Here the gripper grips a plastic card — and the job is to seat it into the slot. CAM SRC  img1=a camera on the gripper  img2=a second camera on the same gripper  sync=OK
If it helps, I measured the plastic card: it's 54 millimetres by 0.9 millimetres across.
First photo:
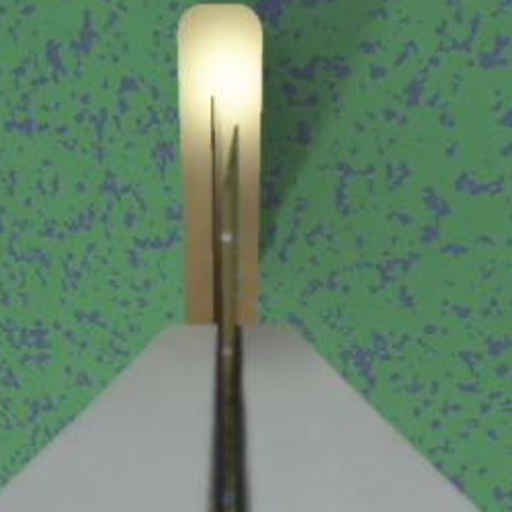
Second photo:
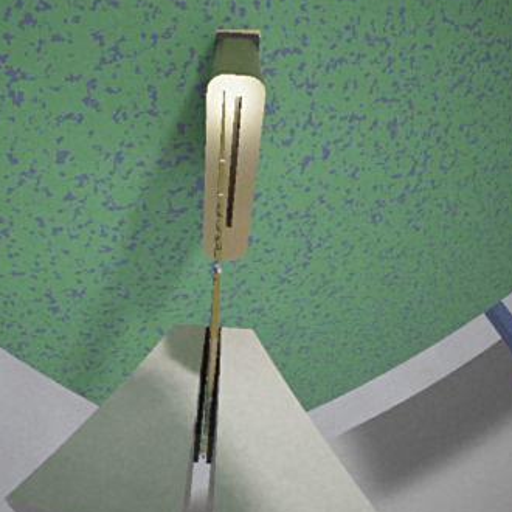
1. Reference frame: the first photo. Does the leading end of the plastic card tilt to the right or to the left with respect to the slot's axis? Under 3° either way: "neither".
neither
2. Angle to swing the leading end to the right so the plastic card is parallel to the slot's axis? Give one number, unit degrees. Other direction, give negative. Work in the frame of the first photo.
-1
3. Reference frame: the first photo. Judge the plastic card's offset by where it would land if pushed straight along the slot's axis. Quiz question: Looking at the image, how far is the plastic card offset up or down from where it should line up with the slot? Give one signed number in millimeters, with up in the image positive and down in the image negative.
-5.1 mm
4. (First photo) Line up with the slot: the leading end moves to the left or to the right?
Left
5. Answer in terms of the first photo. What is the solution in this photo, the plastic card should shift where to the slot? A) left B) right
A
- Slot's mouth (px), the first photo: (217, 218)
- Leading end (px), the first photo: (236, 246)
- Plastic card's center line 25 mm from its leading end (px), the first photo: (234, 277)
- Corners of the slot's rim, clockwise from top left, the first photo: (210, 95), (221, 95), (222, 326), (213, 326)
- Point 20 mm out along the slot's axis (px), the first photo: (215, 237)
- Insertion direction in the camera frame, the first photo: [0.00, -0.37, 0.93]
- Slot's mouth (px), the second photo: (233, 168)
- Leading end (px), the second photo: (220, 165)
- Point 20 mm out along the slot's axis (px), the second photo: (232, 201)
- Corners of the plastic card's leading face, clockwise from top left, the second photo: (222, 93), (225, 94), (218, 224), (215, 224)
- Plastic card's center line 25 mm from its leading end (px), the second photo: (218, 210)
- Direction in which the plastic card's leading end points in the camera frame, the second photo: [0.06, -0.68, 0.73]
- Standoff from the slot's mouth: 7.0 mm
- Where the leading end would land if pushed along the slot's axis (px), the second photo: (221, 155)
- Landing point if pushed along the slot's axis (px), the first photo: (236, 239)
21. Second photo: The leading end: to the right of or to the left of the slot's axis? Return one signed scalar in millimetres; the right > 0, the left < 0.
-4.5
